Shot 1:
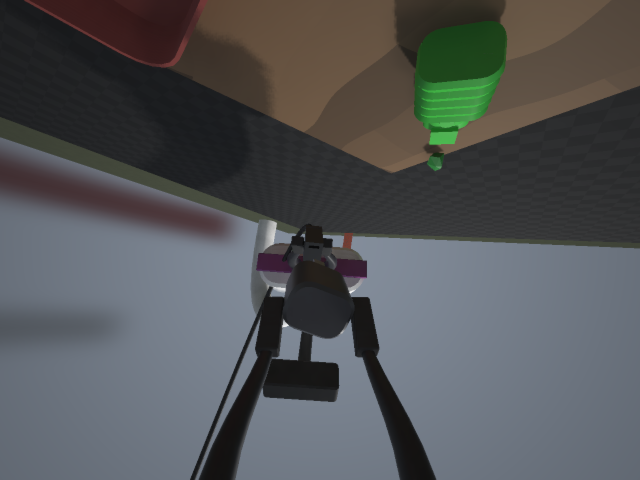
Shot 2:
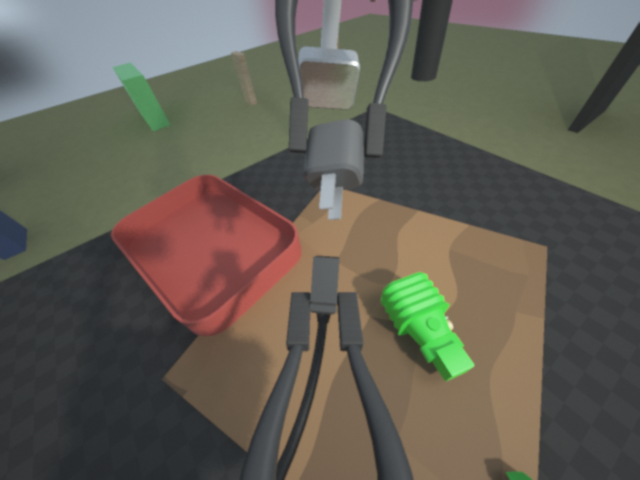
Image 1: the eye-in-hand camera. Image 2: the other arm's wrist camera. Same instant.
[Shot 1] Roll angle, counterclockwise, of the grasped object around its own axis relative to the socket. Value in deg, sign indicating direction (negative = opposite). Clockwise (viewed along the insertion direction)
-17
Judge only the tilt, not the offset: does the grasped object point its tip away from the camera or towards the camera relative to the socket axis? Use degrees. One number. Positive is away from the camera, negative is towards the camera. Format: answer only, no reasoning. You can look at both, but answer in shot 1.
+16
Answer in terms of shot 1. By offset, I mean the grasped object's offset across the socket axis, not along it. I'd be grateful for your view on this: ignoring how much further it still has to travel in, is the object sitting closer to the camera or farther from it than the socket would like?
closer
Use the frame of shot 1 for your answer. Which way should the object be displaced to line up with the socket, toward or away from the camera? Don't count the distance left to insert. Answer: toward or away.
away
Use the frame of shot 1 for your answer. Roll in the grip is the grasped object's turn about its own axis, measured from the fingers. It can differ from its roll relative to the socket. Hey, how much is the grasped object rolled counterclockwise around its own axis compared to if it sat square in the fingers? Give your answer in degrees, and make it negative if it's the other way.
-23
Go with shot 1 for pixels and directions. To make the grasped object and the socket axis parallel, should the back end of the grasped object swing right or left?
left
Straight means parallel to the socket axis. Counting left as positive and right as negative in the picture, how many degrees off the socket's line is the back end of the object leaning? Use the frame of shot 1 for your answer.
-2°
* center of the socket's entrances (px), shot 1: (312, 255)
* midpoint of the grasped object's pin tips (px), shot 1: (313, 270)
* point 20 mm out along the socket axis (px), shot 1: (313, 274)
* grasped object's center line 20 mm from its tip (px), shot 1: (315, 286)
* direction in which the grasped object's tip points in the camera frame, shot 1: [-0.07, -0.26, 0.96]
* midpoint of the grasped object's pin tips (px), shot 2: (330, 214)
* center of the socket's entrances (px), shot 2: (327, 256)
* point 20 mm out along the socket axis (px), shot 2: (330, 213)
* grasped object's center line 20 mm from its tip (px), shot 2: (333, 177)
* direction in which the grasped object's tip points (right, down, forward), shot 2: [-0.08, 0.95, -0.30]
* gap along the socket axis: 20 mm
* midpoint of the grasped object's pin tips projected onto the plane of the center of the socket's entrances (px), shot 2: (327, 256)
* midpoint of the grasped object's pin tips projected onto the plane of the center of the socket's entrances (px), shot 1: (313, 251)
